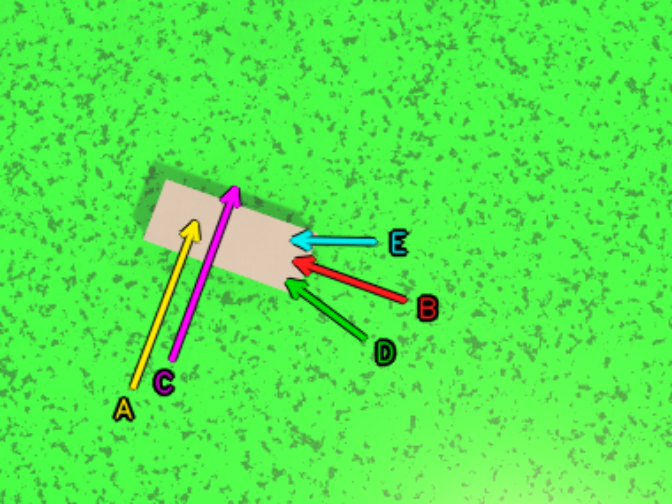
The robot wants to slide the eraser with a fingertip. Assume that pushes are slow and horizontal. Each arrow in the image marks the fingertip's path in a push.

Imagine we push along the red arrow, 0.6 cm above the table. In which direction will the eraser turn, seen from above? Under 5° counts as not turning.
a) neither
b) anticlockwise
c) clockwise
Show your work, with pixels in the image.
The push goes from (403, 300) to (296, 261).
In the image, it goes mostly left.
The center of mass is at (232, 238).
The push's line passes through the center of mass.
Pushing left, through the center of mass, slides it with almost no turn.
Answer: a
